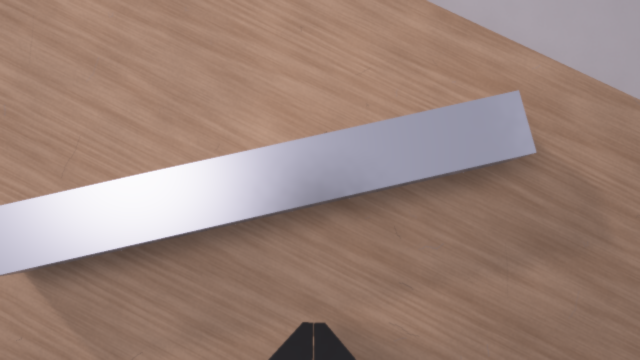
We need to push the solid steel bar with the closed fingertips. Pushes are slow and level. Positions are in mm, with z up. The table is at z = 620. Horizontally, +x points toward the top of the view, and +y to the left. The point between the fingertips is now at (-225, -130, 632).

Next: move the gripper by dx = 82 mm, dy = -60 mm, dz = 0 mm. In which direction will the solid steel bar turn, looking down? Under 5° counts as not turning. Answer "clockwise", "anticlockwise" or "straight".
anticlockwise
